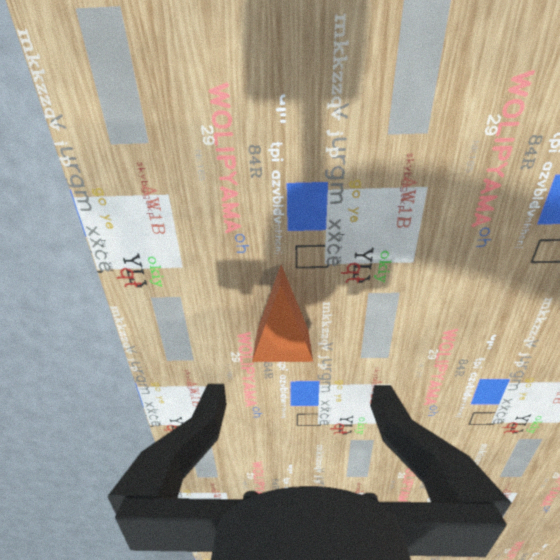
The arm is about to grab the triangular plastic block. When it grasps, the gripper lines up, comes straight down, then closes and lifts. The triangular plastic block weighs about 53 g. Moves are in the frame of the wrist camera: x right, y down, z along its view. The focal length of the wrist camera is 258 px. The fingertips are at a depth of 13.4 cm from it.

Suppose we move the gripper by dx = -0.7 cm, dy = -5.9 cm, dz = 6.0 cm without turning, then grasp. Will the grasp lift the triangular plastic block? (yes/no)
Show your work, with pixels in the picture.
Open fingertips: (233, 281) and (334, 281)
Their height above the table: 1.5 cm
Way in: clear.
The fingers overlap it by 2.5 cm from their tips.
Width at the pads: 1.0 cm
Once gripped, the pads press on it about 20° from head-on.
Weight: about 53 g
Center of mass: (282, 323), 3.4 cm horizontally from the middle of where it's gripped
The pads can hold that.
Answer: yes
